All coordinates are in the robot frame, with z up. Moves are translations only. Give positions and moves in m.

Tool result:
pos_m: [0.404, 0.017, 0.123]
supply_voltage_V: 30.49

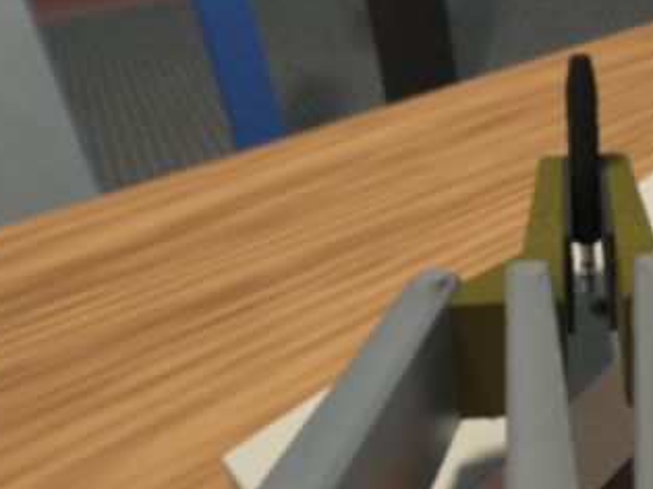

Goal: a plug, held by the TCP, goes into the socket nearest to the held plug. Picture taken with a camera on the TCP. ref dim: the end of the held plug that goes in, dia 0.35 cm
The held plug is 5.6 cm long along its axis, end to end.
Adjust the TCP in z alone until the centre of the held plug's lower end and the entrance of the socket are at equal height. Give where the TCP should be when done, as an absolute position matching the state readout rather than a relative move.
[0.404, 0.017, 0.122]
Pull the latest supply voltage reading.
30.49 V
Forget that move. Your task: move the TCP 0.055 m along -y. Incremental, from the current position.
[0.000, -0.055, 0.000]
